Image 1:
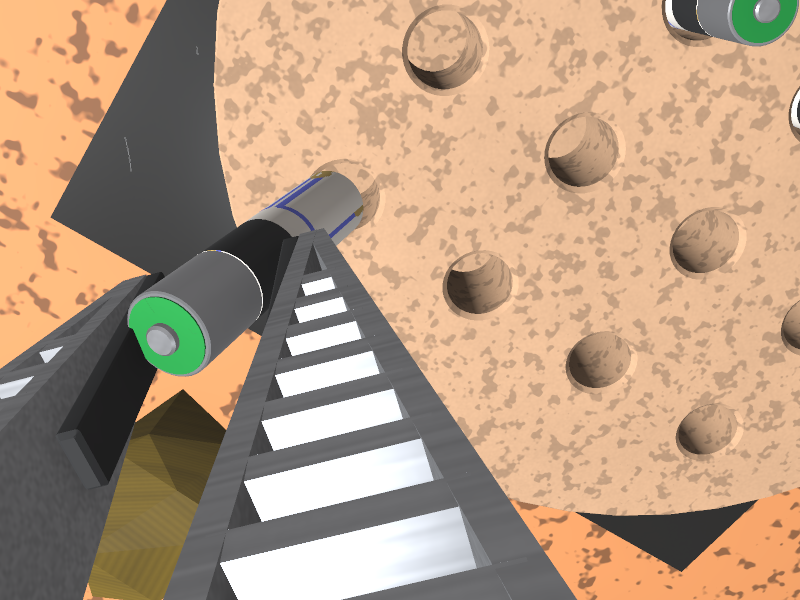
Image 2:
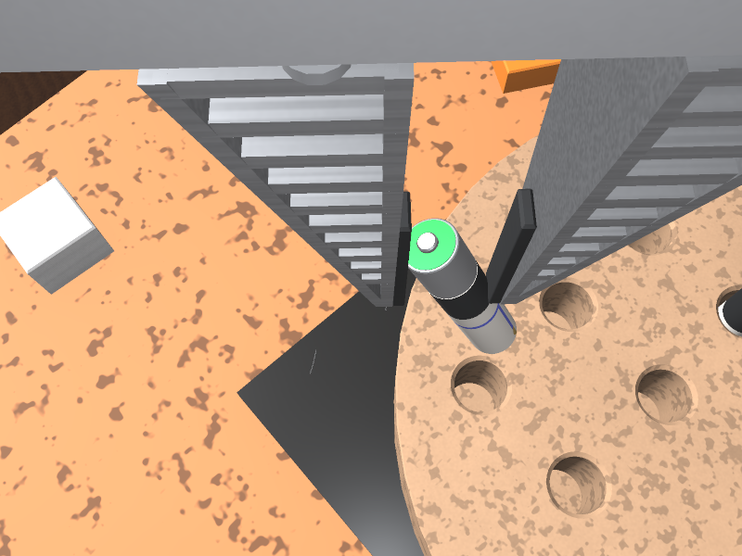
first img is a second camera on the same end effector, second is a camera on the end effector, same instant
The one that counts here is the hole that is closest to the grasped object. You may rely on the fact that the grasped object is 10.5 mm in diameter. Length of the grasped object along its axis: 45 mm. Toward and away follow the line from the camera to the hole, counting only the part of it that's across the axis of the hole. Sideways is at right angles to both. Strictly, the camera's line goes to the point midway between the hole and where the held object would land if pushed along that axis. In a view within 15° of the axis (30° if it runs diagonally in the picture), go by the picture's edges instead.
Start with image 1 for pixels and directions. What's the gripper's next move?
Tilt the grasped object's rear end 22° right and 5° to the near side, pivoting on its tip. Shift the grasped object 1.9 mm right and 6.0 mm to the far side. Then slide it straight in.
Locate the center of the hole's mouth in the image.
(344, 199)
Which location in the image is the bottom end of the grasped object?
(333, 202)
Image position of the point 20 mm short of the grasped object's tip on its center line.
(272, 251)
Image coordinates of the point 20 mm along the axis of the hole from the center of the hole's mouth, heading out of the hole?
(342, 235)
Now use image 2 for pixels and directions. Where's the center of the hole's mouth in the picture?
(481, 384)
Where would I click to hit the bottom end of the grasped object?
(493, 331)
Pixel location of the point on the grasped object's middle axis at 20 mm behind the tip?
(468, 297)
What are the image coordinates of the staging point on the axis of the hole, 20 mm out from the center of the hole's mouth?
(493, 361)
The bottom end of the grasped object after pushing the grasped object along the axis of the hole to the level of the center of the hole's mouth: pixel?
(480, 360)
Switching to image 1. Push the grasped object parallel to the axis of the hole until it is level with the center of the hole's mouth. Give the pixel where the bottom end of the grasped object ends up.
(336, 166)
